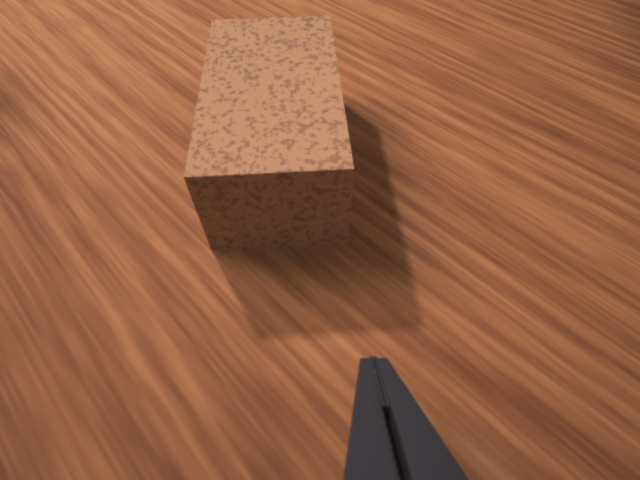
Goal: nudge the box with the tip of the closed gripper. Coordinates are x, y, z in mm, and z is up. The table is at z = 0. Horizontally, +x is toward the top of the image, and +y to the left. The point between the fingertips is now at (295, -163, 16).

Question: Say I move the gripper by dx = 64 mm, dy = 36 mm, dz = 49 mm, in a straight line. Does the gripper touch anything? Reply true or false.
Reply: false
